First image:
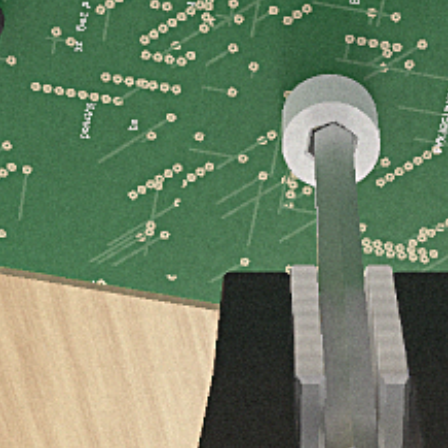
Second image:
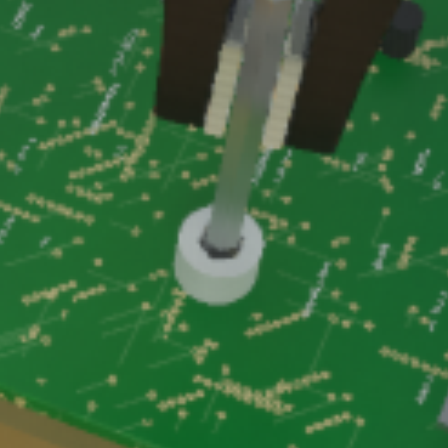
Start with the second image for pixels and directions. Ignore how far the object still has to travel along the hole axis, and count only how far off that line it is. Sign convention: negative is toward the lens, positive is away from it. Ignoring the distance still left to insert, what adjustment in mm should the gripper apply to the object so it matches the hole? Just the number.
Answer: -1
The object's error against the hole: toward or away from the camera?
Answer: Away
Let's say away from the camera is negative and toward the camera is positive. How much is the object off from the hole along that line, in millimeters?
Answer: -1 mm
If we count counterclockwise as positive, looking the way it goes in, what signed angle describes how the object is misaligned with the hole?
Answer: 10°
